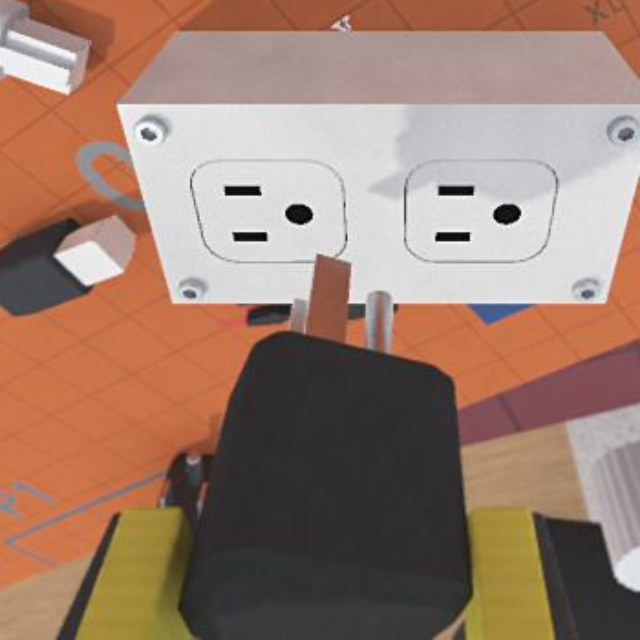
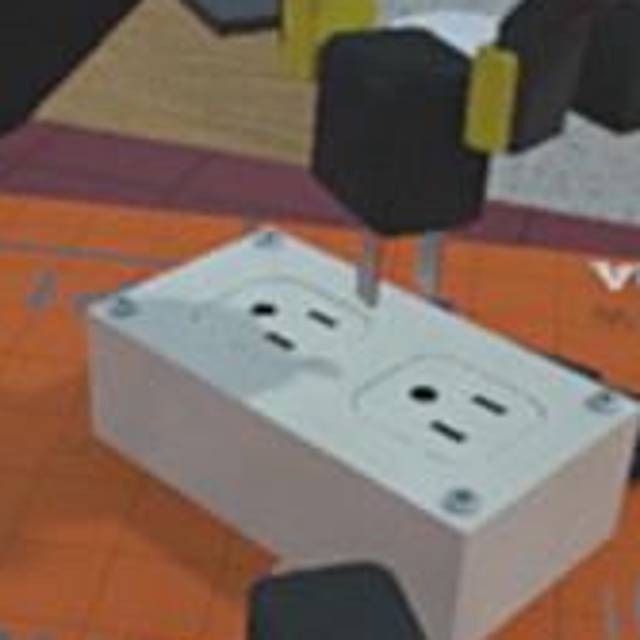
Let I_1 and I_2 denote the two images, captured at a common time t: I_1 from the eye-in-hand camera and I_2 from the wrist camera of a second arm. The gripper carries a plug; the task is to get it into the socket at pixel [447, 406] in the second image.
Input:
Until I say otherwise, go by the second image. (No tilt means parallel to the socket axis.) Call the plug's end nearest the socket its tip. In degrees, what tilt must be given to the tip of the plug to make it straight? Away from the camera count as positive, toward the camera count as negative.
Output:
+2°
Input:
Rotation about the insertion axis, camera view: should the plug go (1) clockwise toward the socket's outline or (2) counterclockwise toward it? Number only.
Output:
2
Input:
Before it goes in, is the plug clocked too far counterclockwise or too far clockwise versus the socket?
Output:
clockwise
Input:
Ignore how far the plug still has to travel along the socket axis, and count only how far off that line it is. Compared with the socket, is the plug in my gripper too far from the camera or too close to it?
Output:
It's too far from the camera.
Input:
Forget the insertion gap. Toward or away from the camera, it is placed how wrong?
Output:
Too far away from the camera
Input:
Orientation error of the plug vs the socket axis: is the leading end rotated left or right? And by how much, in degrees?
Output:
1 deg left
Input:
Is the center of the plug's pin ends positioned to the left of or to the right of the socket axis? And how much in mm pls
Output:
14 mm left
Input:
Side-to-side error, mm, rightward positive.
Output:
-14 mm
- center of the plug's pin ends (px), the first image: [348, 288]
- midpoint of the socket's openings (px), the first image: [271, 214]
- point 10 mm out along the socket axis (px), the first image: [260, 251]
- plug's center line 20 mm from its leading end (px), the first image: [339, 404]
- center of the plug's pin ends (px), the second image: [383, 285]
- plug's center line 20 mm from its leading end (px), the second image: [395, 185]
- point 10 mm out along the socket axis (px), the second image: [453, 362]
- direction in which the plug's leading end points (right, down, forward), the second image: [-0.05, 0.81, 0.58]
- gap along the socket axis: 19 mm
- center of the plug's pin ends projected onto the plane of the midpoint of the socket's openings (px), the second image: [376, 370]
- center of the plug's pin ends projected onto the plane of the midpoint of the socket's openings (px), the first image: [355, 212]
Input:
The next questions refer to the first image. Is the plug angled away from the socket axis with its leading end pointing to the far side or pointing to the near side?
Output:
near side
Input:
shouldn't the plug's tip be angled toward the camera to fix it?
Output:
no
